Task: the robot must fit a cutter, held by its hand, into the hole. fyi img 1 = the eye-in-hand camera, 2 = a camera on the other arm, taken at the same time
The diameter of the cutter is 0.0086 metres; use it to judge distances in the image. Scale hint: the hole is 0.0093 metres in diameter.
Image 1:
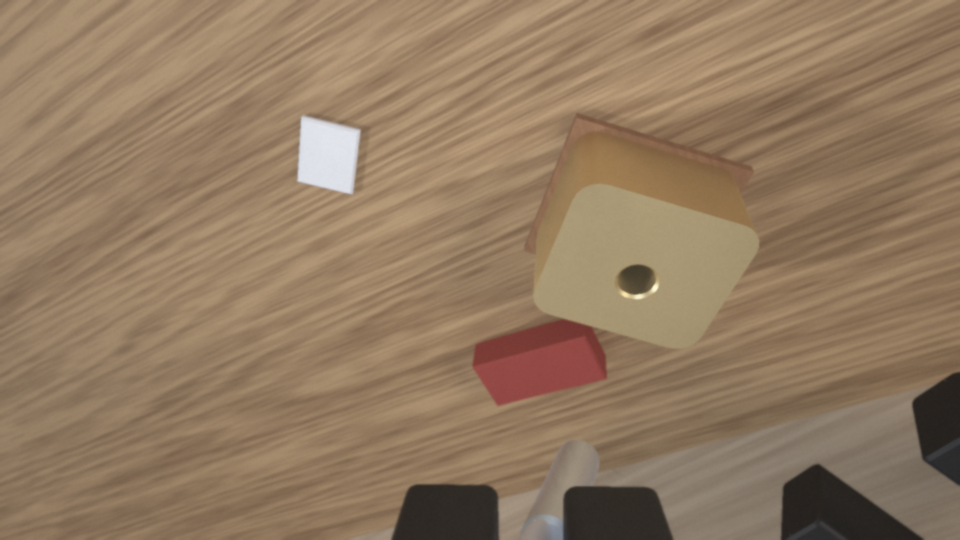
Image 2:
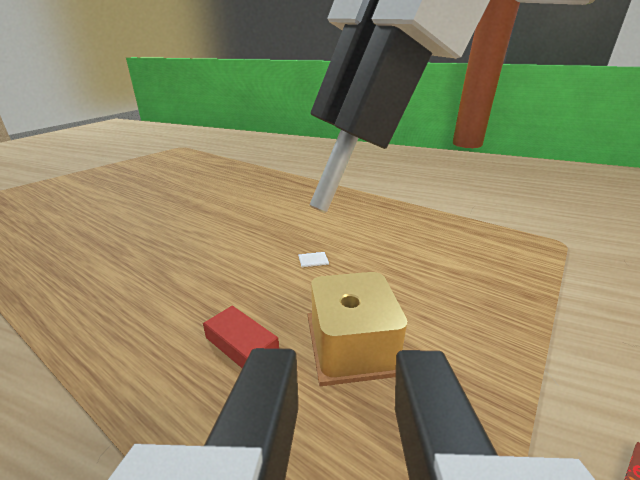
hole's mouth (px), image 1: (636, 281)
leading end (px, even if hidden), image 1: (578, 459)
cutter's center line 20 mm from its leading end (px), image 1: (563, 499)
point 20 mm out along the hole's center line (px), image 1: (644, 337)
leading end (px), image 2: (317, 210)
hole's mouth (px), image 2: (350, 300)
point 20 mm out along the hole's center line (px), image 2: (352, 267)
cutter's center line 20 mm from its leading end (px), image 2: (335, 168)
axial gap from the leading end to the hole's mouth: 45.3 mm
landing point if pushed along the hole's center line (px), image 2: (317, 290)
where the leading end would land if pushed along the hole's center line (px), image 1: (576, 314)
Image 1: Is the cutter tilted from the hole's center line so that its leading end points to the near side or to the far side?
far side
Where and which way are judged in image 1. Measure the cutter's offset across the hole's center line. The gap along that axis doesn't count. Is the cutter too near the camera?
No
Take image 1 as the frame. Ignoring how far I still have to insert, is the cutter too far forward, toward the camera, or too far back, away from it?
It's too far back.
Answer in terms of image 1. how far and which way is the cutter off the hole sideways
15.5 mm left
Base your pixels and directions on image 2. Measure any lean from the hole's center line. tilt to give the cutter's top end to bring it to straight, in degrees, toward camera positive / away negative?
+25°
